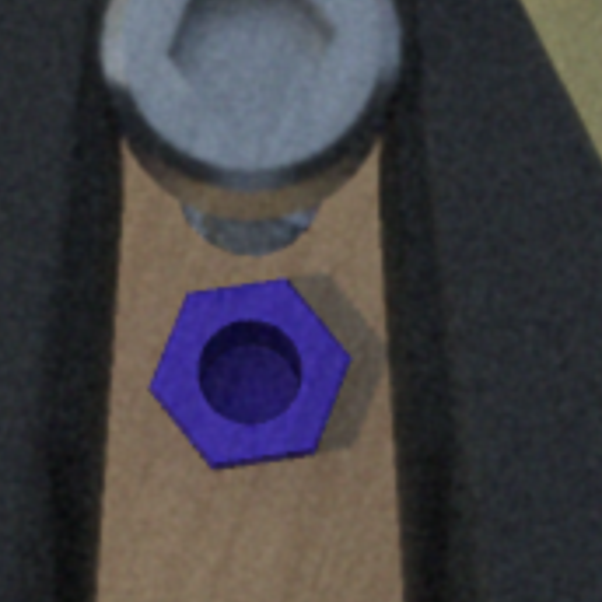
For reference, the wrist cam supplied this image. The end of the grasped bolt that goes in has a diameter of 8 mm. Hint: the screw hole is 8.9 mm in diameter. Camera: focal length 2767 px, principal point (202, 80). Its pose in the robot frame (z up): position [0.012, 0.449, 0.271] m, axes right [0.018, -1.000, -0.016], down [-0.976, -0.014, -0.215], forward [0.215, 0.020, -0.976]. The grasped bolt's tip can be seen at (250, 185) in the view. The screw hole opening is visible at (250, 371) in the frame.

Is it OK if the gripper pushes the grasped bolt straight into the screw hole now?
Yes. It's lined up and straight, so slide it straight in.
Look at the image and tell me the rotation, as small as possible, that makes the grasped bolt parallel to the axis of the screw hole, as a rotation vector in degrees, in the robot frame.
[0, 0, 0]
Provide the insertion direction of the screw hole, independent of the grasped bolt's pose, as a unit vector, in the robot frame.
[0.00, 0.00, -1.00]
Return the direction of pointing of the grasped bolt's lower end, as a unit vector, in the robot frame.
[0.00, 0.00, -1.00]
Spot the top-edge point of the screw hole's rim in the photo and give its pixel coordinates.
(249, 319)
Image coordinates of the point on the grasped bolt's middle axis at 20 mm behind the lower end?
(251, 108)
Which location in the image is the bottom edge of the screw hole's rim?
(250, 424)
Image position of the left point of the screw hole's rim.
(197, 371)
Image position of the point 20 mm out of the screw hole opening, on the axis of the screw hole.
(250, 342)
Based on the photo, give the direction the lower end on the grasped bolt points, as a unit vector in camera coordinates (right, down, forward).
[0.02, 0.21, 0.98]
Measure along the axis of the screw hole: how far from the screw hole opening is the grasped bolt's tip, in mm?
Unclear when looking along the axis: roughly 78 to 103 mm. A side view would help.
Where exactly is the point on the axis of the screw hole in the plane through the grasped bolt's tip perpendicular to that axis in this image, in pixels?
(250, 185)
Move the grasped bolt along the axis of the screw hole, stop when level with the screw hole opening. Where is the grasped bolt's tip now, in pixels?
(250, 372)
